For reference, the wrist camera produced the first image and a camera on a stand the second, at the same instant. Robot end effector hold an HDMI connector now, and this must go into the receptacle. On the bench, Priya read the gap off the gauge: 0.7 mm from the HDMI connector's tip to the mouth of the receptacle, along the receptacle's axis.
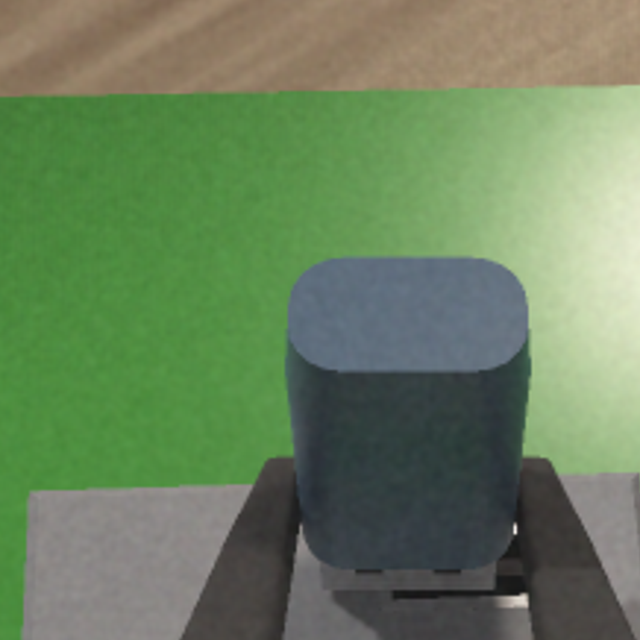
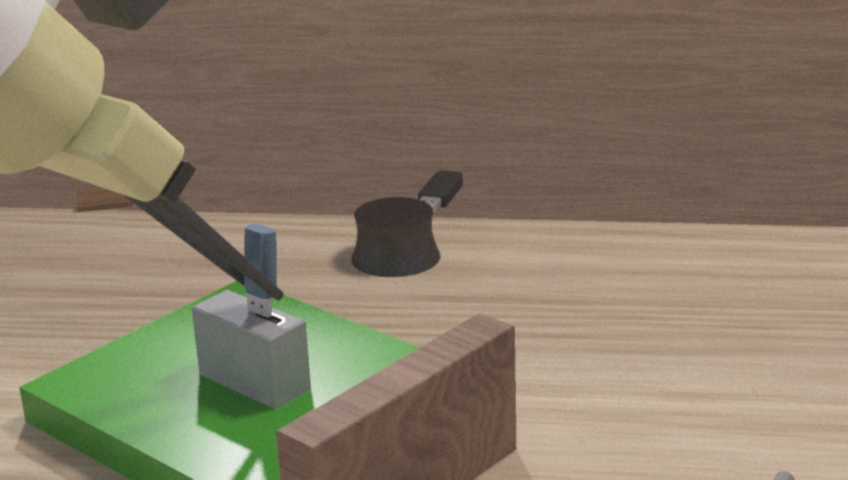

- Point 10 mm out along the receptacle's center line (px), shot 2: (268, 297)
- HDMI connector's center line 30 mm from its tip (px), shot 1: (408, 385)
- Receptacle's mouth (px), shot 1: (478, 566)

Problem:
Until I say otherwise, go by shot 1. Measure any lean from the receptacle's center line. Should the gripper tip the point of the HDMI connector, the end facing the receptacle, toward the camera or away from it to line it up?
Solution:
Away from it

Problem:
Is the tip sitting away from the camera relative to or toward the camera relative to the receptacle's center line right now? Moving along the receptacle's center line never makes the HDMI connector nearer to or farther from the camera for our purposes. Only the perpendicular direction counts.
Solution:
Toward

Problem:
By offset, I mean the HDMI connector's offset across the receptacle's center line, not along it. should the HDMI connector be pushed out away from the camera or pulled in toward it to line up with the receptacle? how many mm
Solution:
pushed out away from the camera, 1.7 mm
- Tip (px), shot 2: (261, 312)
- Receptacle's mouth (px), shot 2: (270, 317)

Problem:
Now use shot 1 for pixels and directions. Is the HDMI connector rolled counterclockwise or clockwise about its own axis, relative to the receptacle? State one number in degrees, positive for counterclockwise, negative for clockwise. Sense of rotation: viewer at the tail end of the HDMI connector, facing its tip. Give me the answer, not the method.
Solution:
-3

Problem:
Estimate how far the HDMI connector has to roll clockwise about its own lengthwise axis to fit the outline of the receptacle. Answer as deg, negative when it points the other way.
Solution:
-3
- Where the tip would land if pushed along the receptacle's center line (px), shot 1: (407, 568)
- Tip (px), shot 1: (408, 566)
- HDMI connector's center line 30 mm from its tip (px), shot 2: (260, 249)

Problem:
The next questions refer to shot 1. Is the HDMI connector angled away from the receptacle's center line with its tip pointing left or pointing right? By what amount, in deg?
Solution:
Right, 5 degrees

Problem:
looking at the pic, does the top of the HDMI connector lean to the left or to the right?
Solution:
left
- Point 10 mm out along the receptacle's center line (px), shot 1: (489, 530)

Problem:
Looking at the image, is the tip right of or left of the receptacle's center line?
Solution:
Left

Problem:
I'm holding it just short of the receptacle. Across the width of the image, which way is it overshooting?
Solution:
To the left.
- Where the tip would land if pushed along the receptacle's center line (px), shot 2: (261, 313)
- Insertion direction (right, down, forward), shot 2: [0.04, 0.91, 0.42]
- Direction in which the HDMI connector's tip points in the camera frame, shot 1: [0.00, 0.58, 0.82]

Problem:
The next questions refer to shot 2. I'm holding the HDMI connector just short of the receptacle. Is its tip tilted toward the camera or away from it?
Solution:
Toward the camera.
